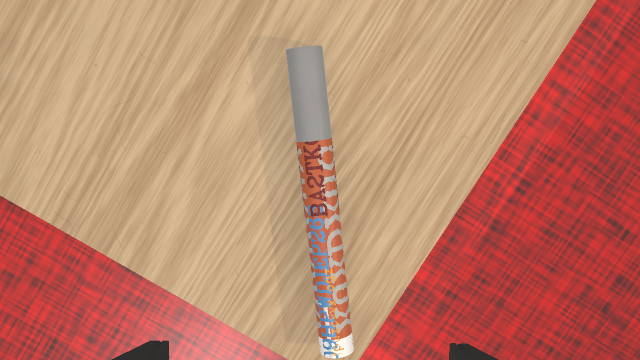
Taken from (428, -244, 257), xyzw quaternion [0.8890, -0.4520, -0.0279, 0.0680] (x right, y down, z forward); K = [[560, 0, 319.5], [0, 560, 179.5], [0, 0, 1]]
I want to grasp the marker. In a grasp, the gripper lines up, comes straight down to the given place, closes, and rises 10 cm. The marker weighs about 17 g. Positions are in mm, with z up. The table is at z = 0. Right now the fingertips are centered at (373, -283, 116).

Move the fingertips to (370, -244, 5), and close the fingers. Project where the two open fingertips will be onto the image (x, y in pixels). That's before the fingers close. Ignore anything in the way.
(157, 198) and (321, 201)

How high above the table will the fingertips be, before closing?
5 mm

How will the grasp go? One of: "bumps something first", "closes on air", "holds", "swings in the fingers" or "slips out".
bumps something first
